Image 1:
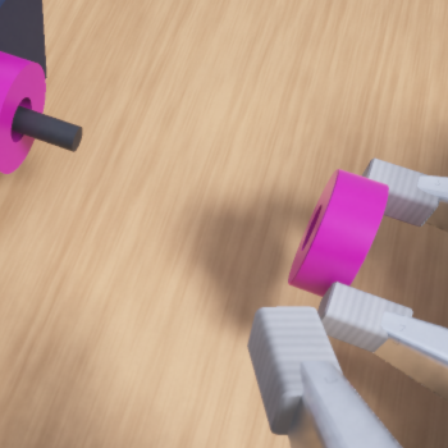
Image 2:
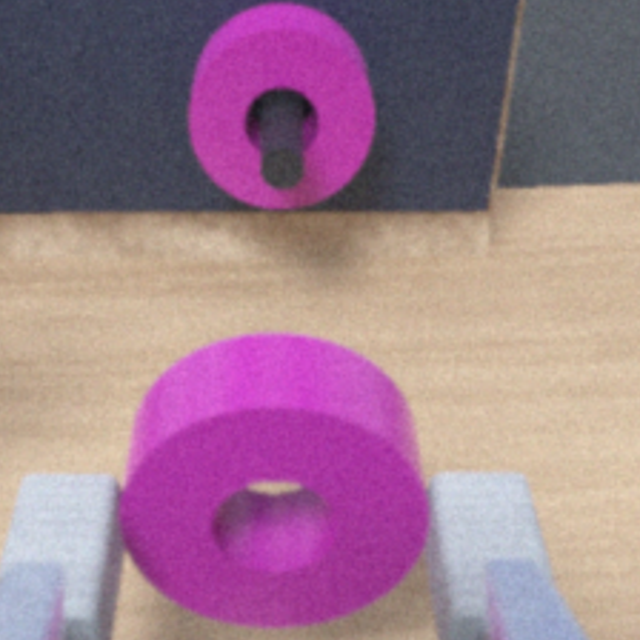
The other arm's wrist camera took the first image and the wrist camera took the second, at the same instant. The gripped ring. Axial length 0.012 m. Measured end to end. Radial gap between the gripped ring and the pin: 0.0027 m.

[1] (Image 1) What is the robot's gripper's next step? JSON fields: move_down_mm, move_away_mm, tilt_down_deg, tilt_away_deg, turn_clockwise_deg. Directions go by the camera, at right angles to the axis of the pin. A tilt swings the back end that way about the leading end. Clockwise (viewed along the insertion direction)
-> {"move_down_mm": -1.6, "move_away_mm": 0.1, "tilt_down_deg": 0, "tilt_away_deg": 0, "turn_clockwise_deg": 0}

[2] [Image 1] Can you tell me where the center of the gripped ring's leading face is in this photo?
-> (311, 227)

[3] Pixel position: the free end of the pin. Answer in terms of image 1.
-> (77, 139)

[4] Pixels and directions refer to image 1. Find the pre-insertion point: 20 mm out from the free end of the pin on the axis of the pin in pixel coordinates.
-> (148, 163)

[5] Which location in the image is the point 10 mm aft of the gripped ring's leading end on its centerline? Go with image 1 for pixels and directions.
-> (352, 241)

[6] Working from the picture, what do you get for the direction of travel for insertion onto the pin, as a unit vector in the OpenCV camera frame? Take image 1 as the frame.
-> [-0.91, -0.37, 0.19]

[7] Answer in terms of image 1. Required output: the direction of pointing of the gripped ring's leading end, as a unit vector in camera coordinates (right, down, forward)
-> [-0.91, -0.36, 0.19]

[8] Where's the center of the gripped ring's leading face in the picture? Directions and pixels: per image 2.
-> (274, 449)

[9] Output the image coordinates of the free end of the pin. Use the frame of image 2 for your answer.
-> (282, 169)

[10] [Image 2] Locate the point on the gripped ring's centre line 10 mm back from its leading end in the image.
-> (274, 516)

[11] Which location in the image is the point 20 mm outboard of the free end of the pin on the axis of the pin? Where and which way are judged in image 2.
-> (283, 235)

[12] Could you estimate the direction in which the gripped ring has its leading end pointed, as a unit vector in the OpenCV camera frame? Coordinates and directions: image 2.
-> [0.00, -0.67, 0.74]

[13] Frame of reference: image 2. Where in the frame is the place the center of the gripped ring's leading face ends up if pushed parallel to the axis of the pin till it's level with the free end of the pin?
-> (273, 175)

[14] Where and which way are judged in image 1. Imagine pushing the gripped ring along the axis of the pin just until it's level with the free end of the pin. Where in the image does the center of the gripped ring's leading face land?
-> (75, 145)
